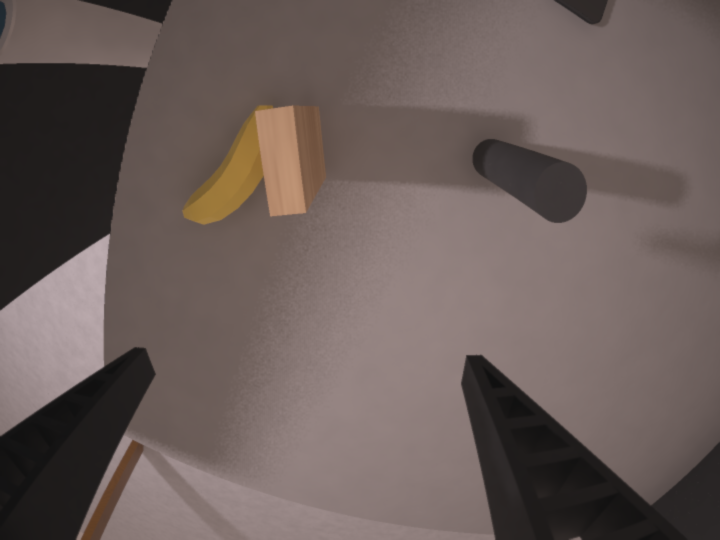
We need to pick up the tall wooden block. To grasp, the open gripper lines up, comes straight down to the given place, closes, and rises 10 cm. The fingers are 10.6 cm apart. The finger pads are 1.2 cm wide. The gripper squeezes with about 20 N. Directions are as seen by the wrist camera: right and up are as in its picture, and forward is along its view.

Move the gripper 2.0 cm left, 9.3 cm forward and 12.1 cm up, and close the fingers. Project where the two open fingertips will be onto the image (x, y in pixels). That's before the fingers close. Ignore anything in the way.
[210, 127] and [381, 116]

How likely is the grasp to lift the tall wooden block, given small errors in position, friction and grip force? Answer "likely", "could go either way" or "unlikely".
likely
